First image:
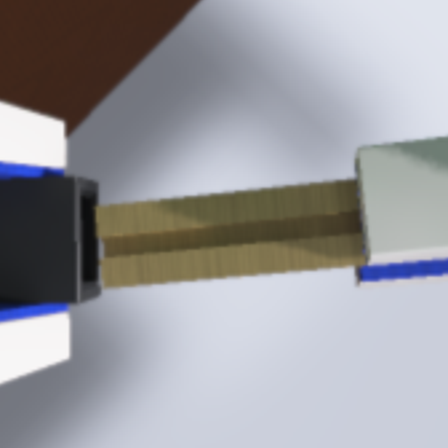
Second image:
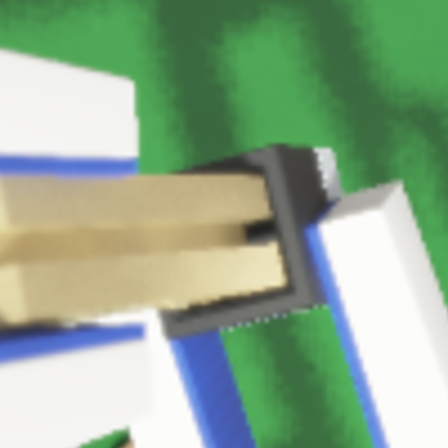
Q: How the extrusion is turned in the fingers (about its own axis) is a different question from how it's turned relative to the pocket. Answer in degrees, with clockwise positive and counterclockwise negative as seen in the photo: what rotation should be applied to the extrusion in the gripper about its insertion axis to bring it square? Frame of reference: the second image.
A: +8.4°
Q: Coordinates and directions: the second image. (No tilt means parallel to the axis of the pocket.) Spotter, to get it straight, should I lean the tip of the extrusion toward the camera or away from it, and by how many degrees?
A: Away from the camera, 4.4°
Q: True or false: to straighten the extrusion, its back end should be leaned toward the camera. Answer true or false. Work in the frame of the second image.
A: true
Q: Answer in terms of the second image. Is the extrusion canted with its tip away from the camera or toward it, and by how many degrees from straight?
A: Tip toward the camera, 4.4°
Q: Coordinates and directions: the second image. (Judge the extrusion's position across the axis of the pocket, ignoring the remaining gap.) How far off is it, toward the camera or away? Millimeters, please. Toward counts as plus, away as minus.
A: +1.7 mm
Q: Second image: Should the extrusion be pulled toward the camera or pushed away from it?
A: pushed
